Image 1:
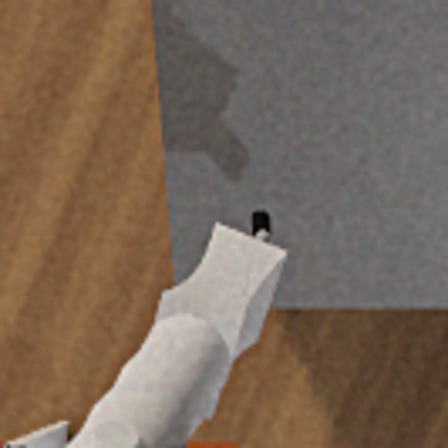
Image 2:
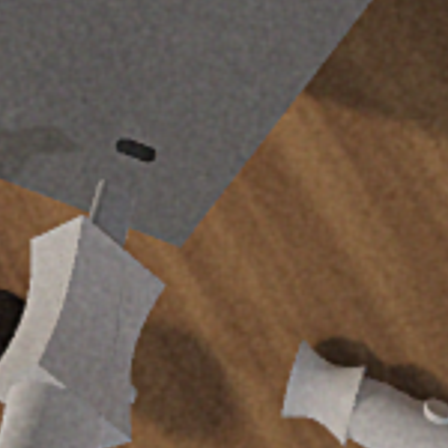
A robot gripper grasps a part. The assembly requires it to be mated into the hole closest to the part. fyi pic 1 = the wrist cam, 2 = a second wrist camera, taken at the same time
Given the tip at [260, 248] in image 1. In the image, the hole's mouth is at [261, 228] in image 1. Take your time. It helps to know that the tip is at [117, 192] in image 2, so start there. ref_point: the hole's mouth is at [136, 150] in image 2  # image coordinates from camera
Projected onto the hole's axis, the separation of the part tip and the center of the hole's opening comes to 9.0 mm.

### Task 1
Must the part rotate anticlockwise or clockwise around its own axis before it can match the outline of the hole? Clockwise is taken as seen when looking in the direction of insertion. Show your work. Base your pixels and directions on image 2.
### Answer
Across its tip, its midline runs from [101, 178] to [132, 205]
Matched to the hole, that would run from [98, 181] to [135, 203]
So it's rolled about 15° clockwise
=> Anticlockwise

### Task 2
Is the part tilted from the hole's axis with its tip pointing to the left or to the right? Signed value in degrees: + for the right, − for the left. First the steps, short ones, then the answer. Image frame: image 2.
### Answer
Tip at [117, 192]
20 mm back along its center line: [73, 348]
If it were straight, that would be at [136, 339]
The difference has a component of 64.8 px to the left
At about 10.22 px/mm, that's 64.8 / 10.22 = 6.3 mm
Its rear end leans asin(6.3 / 20) = 18° that way, so its tip points to the right
=> +18

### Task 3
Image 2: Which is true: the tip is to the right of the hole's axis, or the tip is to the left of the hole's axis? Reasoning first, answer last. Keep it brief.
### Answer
Tip at [117, 192], hole at [136, 150]
Gap along the axis ≈ 9.0 mm
Pushed straight in, it lands at [110, 138]
Its miss has a component of 24.5 px to the left
Scale that way ≈ 8.32 px/mm
Offset = 24.5 / 8.32 = 2.9 mm
=> Left

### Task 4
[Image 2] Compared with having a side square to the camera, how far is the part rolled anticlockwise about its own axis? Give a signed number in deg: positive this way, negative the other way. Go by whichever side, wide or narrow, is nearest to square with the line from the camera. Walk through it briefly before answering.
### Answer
Across its tip, its midline runs from [101, 178] to [132, 205]
Square to the camera, that would run from [96, 185] to [138, 199]
So it's rolled about 34° clockwise
=> -34

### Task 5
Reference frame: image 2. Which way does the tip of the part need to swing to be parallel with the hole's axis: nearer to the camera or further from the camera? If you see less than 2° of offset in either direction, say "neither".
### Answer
Further

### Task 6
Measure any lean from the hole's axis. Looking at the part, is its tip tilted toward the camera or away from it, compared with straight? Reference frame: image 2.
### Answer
toward

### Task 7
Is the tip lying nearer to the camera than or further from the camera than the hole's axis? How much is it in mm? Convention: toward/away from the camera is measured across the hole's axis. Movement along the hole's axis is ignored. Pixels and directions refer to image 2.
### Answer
Nearer, 2.3 mm
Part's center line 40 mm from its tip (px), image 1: [141, 427]
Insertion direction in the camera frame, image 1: [-0.05, -0.71, 0.71]
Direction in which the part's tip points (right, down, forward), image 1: [0.20, -0.52, 0.83]
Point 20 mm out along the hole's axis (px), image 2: [157, 279]
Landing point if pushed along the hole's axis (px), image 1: [262, 203]

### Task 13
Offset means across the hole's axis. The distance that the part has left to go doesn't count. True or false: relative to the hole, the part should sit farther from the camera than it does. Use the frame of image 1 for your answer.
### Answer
True

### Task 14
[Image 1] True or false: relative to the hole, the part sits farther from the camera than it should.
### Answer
False
